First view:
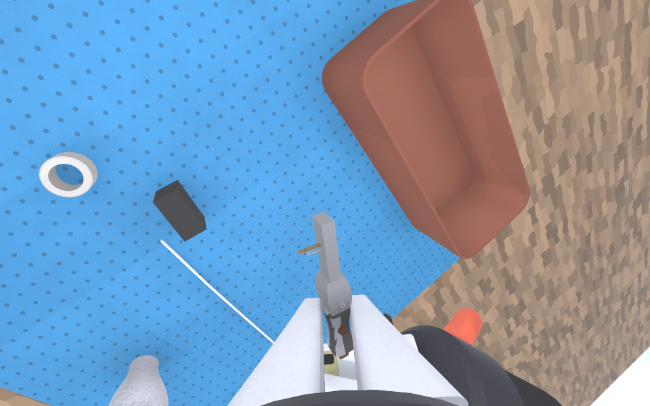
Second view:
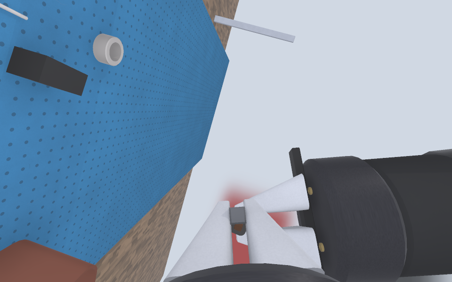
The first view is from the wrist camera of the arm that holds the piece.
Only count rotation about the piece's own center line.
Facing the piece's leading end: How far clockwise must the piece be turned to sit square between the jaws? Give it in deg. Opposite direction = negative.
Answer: -25
